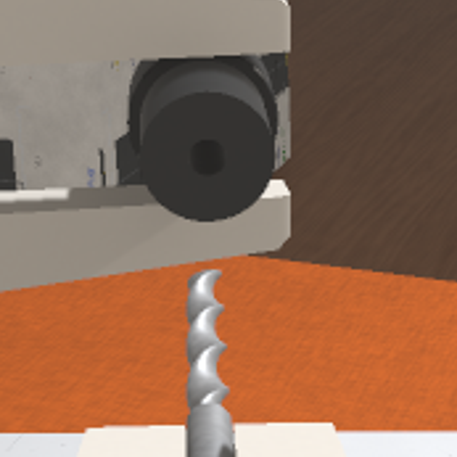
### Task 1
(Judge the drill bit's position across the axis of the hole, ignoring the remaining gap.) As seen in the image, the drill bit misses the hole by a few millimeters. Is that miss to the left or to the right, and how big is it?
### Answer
To the left, 2 mm
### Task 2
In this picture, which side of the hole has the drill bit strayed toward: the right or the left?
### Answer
It has strayed toward the left.
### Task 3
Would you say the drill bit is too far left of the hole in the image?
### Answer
Yes
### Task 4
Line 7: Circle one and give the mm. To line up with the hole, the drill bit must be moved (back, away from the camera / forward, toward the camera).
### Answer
Forward, toward the camera, 2 mm
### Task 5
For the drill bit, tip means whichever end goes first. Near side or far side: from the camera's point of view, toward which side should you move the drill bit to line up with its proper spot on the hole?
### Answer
Near side
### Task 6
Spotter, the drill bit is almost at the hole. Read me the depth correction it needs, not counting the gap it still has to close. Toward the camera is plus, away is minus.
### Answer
+2 mm
